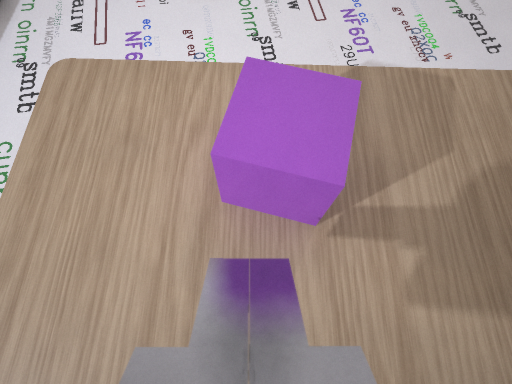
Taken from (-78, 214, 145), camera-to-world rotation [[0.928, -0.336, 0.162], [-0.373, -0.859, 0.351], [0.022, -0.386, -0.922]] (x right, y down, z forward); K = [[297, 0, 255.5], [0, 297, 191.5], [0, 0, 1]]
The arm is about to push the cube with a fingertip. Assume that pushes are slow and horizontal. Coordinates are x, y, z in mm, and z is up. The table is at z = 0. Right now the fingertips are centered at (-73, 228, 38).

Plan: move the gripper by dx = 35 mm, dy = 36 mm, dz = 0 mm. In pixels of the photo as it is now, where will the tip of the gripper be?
(296, 155)

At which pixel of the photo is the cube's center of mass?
(283, 148)

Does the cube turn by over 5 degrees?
Yes.

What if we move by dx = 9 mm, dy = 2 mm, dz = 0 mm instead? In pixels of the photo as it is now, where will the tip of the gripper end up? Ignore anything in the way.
(269, 255)
